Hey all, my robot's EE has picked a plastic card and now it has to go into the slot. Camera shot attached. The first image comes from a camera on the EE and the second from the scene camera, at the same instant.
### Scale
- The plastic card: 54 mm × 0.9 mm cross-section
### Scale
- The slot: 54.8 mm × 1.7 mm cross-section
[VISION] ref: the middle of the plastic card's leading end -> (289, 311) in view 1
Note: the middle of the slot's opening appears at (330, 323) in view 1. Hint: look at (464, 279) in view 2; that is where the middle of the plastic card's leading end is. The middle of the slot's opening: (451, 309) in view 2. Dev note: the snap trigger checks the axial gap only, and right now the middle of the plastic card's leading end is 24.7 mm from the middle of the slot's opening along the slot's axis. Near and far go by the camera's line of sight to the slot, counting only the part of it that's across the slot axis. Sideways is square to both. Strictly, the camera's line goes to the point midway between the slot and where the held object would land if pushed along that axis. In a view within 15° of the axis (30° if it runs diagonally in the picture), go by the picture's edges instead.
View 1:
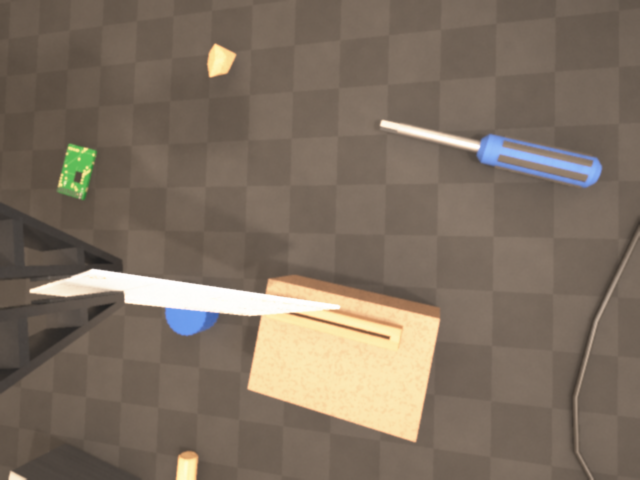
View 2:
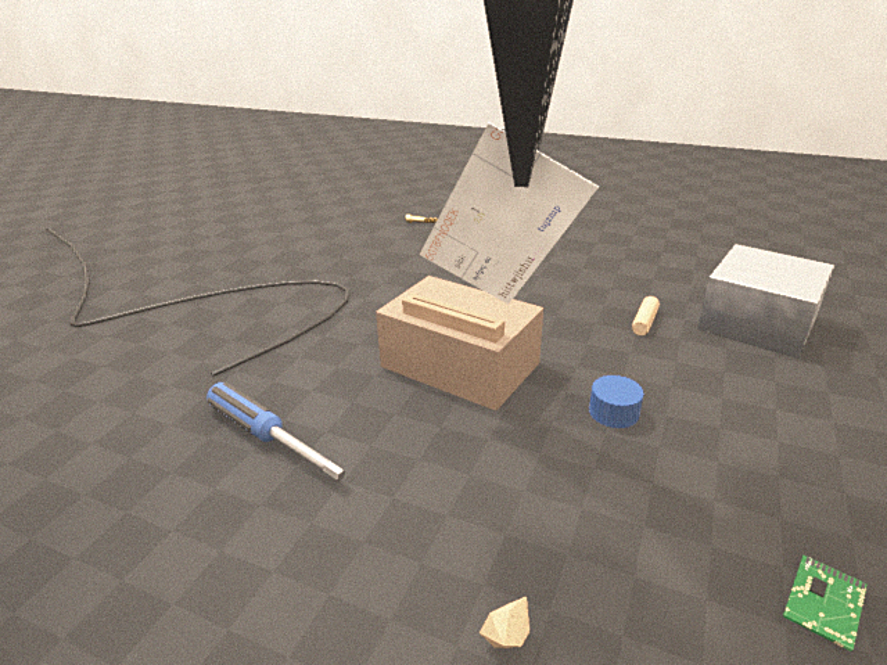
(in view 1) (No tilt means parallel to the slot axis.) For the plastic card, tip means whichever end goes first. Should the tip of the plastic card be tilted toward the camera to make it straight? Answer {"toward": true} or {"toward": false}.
{"toward": false}
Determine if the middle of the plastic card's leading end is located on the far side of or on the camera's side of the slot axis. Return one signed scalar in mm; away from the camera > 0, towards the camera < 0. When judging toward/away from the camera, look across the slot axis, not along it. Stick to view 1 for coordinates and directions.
6
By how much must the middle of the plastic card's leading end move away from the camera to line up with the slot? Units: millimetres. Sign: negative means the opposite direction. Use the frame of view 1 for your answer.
-6
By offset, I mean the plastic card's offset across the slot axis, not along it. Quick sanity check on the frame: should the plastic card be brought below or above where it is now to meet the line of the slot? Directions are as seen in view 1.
Below
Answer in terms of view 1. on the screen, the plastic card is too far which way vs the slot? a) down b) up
b
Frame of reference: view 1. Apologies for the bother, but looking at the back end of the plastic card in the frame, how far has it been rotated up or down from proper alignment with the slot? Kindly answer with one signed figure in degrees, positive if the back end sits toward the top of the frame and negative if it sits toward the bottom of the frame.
+23°
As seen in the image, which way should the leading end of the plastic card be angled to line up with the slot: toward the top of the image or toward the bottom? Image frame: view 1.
top
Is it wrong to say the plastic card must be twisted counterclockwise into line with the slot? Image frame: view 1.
Yes
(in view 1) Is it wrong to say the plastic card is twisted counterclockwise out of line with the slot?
No
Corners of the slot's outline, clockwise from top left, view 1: (276, 307), (388, 335), (388, 339), (275, 311)
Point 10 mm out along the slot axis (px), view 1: (324, 326)
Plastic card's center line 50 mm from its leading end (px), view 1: (176, 297)
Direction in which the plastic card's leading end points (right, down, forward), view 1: [0.70, 0.21, 0.68]
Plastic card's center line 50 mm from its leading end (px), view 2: (506, 214)
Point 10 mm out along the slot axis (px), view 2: (451, 294)
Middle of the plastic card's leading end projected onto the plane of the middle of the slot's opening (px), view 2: (464, 319)
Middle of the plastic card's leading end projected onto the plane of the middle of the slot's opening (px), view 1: (307, 304)
